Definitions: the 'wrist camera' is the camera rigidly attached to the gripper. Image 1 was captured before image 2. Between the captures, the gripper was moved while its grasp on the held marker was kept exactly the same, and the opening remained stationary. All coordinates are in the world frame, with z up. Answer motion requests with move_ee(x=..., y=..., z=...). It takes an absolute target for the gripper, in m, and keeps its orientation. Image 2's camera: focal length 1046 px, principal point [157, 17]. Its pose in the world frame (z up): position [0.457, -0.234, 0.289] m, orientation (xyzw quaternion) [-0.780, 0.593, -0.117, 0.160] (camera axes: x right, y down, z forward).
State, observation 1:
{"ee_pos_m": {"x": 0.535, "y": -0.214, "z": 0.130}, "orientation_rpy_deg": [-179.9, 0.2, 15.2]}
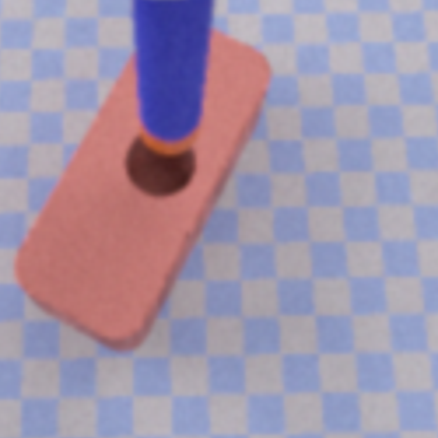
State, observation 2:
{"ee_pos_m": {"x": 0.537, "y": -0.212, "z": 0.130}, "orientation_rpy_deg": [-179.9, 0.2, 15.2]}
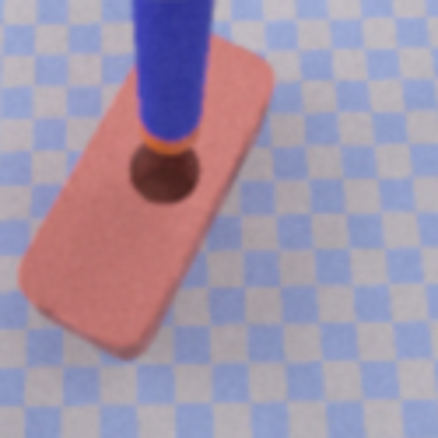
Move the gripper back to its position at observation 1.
move_ee(x=0.535, y=-0.214, z=0.130)
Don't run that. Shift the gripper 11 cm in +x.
move_ee(x=0.647, y=-0.212, z=0.130)
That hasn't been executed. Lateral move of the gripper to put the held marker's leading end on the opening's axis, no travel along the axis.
move_ee(x=0.537, y=-0.211, z=0.130)
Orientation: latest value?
[-179.9, 0.2, 15.2]
